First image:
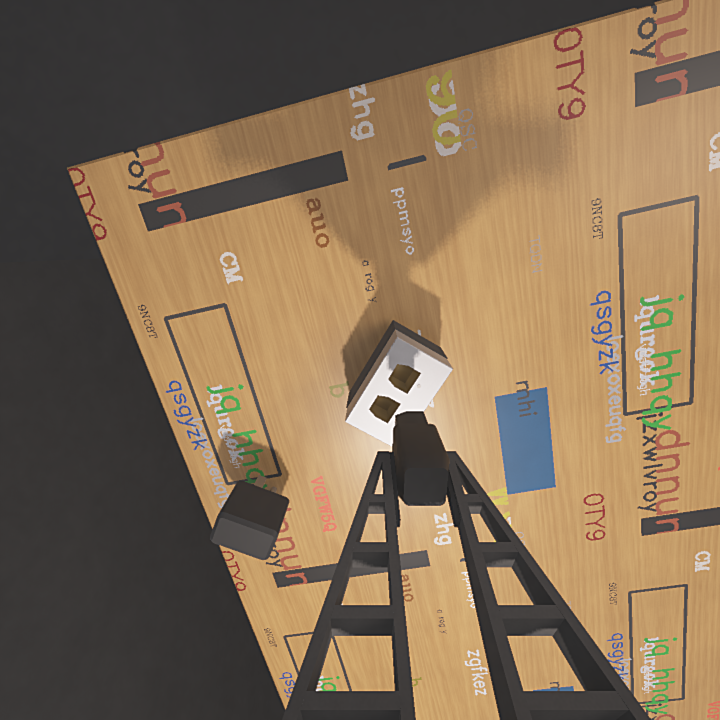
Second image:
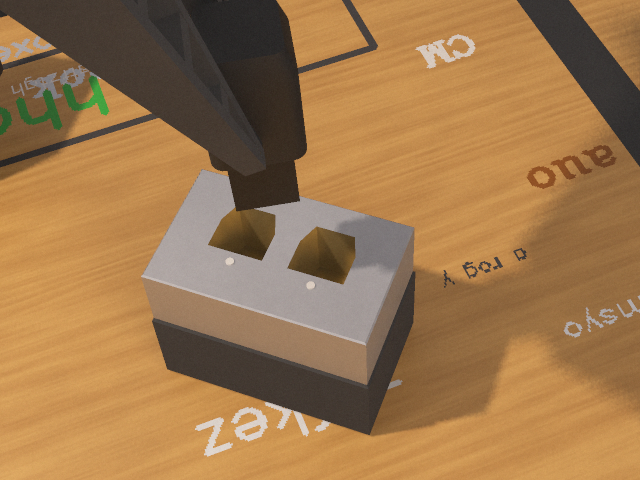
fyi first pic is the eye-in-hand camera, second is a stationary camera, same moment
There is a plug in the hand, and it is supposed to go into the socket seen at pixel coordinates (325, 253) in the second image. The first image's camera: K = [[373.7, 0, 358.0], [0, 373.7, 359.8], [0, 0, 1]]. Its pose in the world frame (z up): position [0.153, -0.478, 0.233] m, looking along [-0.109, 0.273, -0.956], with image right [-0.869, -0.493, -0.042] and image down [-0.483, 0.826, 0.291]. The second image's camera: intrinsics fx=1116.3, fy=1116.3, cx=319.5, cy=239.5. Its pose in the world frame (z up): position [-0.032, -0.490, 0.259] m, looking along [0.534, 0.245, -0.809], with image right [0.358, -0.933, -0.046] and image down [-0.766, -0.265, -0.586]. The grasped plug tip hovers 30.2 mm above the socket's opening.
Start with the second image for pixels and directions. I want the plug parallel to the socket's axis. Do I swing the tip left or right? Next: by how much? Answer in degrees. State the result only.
1 degree left

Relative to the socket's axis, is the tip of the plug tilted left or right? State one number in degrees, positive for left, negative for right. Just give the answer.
-1

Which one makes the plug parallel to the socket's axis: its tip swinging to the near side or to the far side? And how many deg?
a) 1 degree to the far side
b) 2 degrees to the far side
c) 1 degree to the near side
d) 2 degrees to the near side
d

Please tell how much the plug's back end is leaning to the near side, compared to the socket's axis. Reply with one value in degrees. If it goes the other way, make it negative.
2

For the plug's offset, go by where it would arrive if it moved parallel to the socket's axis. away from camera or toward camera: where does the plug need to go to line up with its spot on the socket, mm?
away from camera, 1.2 mm

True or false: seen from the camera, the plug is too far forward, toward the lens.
True

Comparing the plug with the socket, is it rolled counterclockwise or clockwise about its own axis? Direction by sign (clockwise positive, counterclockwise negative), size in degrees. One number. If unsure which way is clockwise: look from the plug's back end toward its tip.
-30

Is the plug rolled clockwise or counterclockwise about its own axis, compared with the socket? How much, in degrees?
30 degrees counterclockwise
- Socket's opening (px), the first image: (403, 377)
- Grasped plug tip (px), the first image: (408, 423)
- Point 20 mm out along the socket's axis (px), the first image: (406, 391)
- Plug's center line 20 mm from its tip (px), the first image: (414, 446)
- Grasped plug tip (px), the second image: (264, 182)
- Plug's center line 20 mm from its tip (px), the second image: (253, 122)
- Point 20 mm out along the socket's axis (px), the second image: (321, 201)
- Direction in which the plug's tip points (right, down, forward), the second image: [0.06, 0.55, 0.83]
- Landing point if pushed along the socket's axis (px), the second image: (275, 263)
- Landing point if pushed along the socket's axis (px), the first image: (403, 398)

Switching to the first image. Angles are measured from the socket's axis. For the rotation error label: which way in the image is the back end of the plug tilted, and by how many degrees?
Right, 2°

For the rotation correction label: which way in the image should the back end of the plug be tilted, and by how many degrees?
Left, 2°
